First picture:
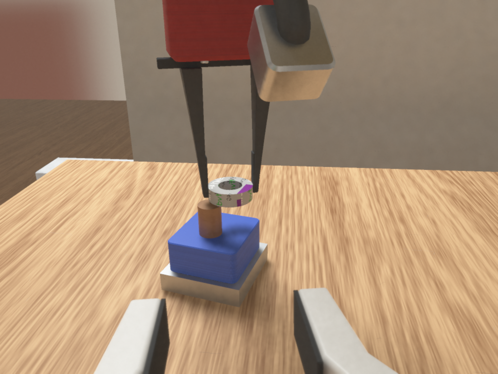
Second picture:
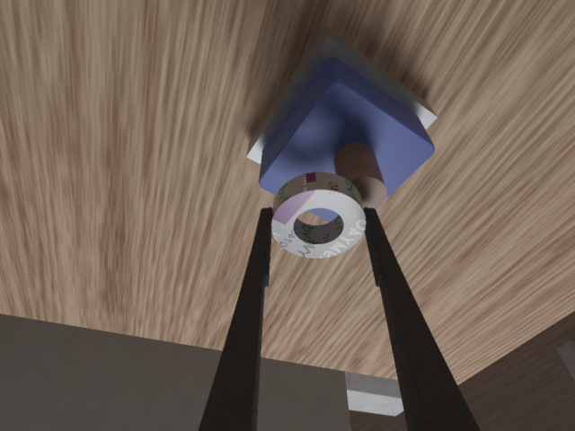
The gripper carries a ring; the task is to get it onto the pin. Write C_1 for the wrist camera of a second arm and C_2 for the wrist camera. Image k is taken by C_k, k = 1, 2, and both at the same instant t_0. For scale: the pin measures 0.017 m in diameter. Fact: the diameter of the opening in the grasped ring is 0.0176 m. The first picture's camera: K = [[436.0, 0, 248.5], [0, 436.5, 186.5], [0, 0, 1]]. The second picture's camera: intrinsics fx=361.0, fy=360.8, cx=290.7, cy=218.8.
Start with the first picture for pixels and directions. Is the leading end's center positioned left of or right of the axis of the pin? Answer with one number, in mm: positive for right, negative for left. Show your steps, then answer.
Leading end at (230, 197), pin at (209, 204)
Gap along the axis ≈ 1.0 mm
Pushed straight on, it lands at (230, 199)
Its miss has a component of 21.4 px right
Scale that way ≈ 1.38 px/mm
Offset = 21.4 / 1.38 = 15.5 mm
So: 15.5
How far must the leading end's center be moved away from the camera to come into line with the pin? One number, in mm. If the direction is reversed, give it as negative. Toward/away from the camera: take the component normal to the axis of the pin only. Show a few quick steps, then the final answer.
The first picture: leading end at (230, 197), pin at (209, 204)
The second picture: leading end at (317, 208), pin at (363, 196)
Let g be the gap along the axis, d the offset away from the first picture's camera, and s the offset to the right in the first picture
s ≈ 15.5 mm
In the first picture it looks 3.9 mm out along the axis: 0.9 g + 0.43 d - 0.01 s = 3.9
In the second picture it looks -17.1 mm across the axis (right is positive): -0.45 d - 0.89 s = -17.1
Solving: g = 1.0 mm, d = 7.3 mm
So: -7.3
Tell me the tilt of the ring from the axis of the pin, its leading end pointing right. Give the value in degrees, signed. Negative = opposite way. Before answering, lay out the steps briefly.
Leading end at (230, 197)
10 mm back along its center line: (230, 185)
If it were straight, that would be at (230, 185)
The difference has a component of 0.0 px left
At about 1.38 px/mm, that's 0.0 / 1.38 = 0.0 mm
Its tail end leans asin(0.0 / 10) = 0° that way
So: 0
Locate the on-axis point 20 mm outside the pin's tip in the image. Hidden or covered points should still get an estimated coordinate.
(208, 178)
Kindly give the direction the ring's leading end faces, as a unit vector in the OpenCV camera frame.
[0.01, 0.92, 0.39]
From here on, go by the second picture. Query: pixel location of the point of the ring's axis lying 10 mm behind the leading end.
(318, 226)
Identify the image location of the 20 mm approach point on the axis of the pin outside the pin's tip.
(372, 235)
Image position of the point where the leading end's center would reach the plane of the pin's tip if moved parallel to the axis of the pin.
(316, 206)
